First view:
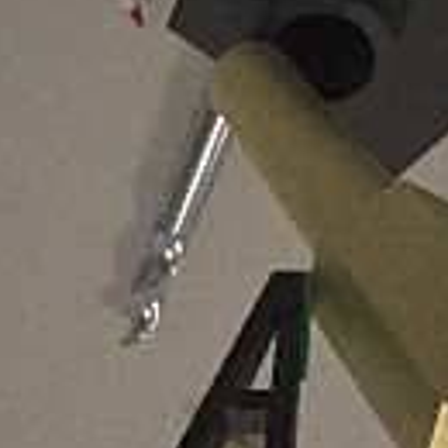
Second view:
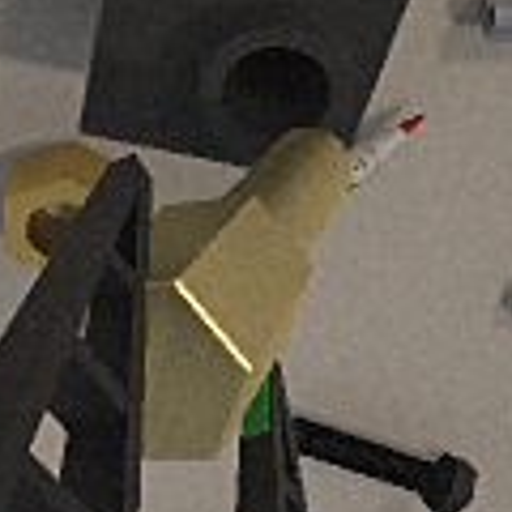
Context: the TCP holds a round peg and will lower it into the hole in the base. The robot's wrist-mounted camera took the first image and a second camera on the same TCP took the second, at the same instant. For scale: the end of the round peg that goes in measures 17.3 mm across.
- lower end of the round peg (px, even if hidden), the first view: x=245, y=76
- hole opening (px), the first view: x=322, y=59
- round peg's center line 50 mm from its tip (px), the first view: x=349, y=210
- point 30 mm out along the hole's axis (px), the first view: x=313, y=148
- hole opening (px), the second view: x=277, y=94
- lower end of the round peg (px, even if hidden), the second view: x=311, y=166
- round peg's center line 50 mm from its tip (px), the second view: x=247, y=247
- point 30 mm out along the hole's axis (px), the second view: x=282, y=189
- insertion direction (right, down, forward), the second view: [0.10, -0.70, 0.71]
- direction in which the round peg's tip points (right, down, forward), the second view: [0.39, -0.37, 0.85]
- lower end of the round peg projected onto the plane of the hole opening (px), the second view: x=310, y=148
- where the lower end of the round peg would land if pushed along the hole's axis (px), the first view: x=249, y=60

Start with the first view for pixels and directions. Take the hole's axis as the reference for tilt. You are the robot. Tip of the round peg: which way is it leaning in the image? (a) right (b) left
b

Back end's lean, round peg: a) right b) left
a

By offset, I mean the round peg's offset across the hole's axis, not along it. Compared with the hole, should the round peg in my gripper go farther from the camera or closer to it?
It should go closer to the camera.

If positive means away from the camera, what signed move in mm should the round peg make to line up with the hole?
-3.1 mm

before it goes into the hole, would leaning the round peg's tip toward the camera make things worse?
no
